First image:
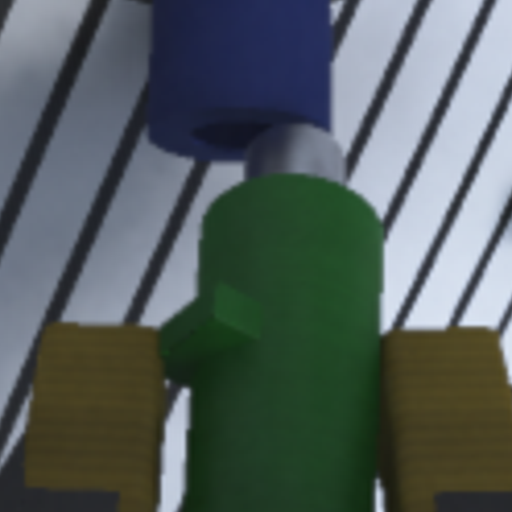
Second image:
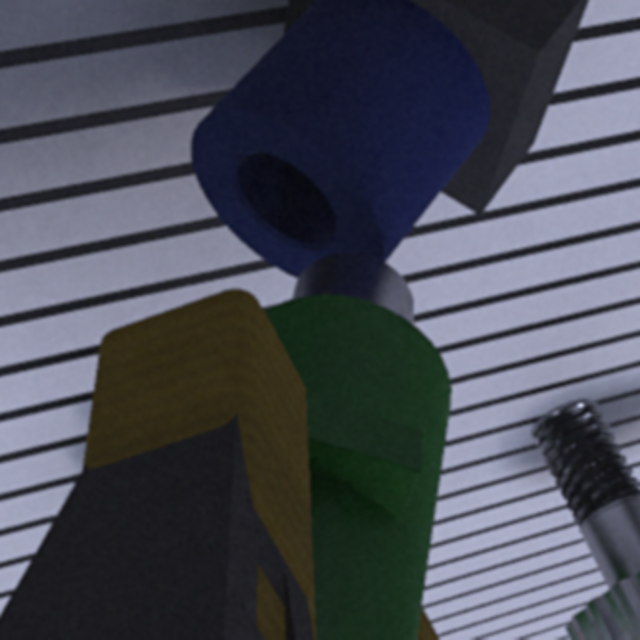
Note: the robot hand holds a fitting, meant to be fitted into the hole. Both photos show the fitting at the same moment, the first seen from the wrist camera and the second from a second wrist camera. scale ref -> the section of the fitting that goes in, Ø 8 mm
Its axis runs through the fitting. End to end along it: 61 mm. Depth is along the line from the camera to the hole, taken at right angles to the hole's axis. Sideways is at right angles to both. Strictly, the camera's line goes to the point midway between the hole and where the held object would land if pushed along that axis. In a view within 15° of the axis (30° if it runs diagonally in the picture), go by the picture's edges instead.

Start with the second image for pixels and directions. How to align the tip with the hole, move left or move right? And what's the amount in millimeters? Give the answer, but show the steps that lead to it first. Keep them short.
Tip at [354, 299], hole at [283, 201]
Gap along the axis ≈ 3.8 mm
Pushed straight in, it lands at [384, 260]
Its miss has a component of 115.0 px right
Scale that way ≈ 14.82 px/mm
Offset = 115.0 / 14.82 = 7.8 mm
Final answer: left, 7.8 mm

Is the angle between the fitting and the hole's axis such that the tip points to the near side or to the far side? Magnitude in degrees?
far side, 25°

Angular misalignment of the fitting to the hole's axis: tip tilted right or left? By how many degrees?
left, 15°
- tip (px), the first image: [295, 158]
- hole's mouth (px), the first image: [239, 137]
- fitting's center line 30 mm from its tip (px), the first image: [279, 486]
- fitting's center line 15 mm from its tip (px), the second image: [323, 460]
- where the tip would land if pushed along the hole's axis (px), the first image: [295, 112]

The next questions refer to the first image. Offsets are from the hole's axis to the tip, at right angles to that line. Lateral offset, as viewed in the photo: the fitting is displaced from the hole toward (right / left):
Right

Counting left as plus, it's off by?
-4.6 mm

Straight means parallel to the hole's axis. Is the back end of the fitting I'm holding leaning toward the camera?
Yes.
